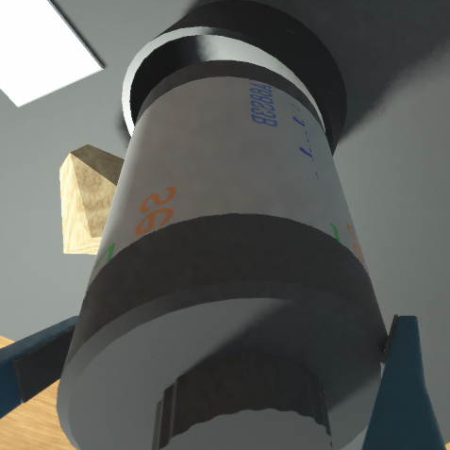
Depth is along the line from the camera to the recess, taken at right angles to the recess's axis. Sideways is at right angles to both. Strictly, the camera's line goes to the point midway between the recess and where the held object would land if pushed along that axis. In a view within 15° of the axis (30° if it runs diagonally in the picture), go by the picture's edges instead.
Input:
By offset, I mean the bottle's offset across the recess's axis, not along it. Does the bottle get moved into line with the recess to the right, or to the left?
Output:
left
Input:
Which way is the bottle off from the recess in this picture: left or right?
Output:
right
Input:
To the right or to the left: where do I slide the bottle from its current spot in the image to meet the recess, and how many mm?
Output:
To the left, 4 mm
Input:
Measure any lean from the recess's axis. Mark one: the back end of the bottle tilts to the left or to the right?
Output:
right
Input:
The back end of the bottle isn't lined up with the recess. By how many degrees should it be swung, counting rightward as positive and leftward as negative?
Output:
-14°
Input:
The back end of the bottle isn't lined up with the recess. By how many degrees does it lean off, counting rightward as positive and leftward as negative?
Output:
+14°
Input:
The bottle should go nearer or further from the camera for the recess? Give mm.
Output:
Further, 4 mm.
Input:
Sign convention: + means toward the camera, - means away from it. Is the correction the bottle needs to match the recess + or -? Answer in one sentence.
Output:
The correction is -.
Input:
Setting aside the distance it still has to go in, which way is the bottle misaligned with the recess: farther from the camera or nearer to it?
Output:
Nearer
